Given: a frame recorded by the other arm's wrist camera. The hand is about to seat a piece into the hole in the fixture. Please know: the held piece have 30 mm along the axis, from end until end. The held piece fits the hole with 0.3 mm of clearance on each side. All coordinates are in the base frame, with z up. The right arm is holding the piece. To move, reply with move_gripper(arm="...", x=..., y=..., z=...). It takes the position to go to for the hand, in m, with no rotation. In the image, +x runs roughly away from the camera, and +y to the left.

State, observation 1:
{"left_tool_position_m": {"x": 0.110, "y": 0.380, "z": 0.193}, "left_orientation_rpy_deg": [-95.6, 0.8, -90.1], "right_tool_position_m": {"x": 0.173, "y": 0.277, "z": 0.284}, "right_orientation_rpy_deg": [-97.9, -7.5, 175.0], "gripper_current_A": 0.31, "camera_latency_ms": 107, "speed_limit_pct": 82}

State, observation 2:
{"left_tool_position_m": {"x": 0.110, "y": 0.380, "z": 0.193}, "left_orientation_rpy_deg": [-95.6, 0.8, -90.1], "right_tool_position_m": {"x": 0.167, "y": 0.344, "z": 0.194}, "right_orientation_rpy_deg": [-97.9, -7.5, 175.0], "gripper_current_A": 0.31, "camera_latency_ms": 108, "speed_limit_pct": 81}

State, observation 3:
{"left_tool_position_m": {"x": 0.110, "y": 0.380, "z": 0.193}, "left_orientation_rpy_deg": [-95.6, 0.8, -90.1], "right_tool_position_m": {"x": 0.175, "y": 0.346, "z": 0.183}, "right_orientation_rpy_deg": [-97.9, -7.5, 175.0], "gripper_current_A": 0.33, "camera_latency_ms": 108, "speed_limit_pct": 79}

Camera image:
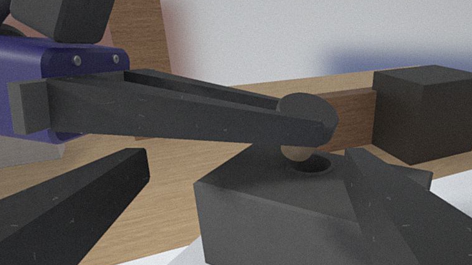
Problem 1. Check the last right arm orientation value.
[-97.9, -7.5, 175.0]
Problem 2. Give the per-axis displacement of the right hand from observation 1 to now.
{"x": 0.002, "y": 0.069, "z": -0.101}
